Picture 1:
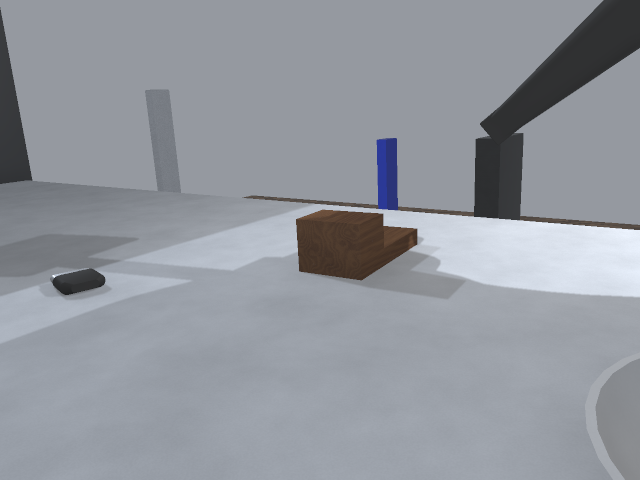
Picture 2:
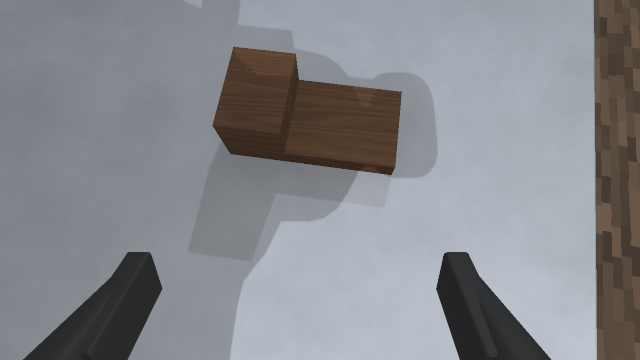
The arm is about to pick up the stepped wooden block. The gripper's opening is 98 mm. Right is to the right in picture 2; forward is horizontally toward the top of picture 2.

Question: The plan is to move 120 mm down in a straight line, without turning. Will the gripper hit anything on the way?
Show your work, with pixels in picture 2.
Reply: Path of the gripper's tip: (297, 271) to (311, 286)
Height above the table: 105 mm to -15 mm
After 99 mm, a finger hits the table at (401, 296).
Answer: Yes.
